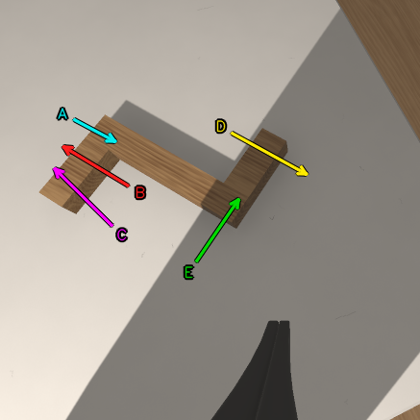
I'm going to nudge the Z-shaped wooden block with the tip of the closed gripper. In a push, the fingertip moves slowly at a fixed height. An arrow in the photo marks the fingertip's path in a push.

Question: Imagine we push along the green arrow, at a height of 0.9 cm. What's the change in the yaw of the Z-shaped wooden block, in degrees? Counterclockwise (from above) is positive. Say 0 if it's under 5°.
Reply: 15

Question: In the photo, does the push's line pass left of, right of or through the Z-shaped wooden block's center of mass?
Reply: Right of it

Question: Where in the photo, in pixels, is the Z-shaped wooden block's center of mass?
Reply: (169, 170)

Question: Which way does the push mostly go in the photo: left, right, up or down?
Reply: up
